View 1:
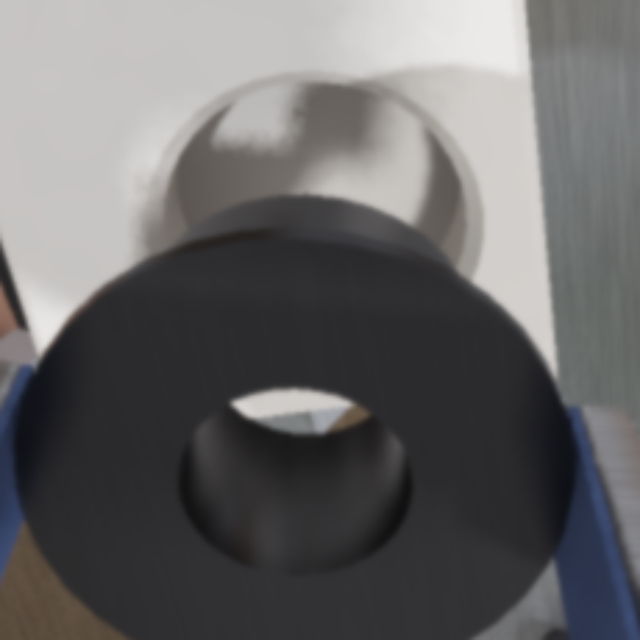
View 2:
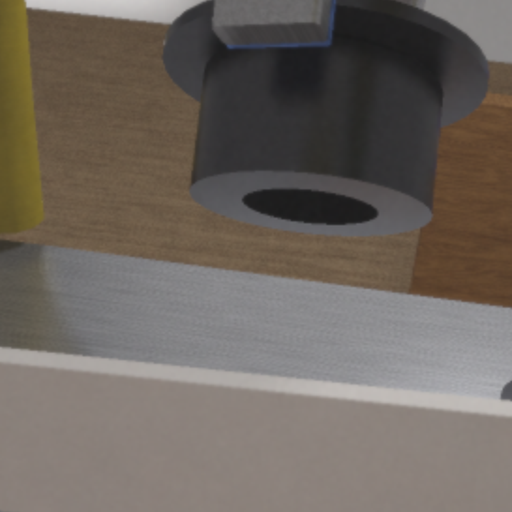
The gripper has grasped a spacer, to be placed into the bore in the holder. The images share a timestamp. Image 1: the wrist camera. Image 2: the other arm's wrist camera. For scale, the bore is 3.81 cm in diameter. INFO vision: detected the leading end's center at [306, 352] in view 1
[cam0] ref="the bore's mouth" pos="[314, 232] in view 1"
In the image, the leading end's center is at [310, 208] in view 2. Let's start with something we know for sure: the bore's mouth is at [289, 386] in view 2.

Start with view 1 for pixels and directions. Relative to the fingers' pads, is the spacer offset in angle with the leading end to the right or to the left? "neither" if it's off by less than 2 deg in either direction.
neither
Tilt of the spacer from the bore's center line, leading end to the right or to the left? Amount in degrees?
0 deg
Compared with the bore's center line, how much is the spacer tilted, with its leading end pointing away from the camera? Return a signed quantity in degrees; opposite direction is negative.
0
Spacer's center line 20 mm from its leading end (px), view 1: [296, 475]
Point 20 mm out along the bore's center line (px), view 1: [308, 316]
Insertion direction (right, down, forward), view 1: [0.00, -0.47, 0.88]
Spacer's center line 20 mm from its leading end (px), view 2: [323, 81]
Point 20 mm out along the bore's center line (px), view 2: [304, 253]
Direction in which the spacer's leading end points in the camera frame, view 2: [-0.11, 0.99, -0.10]
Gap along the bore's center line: 27.0 mm
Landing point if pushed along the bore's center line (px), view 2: [291, 386]
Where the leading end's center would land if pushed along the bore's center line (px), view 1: [315, 234]
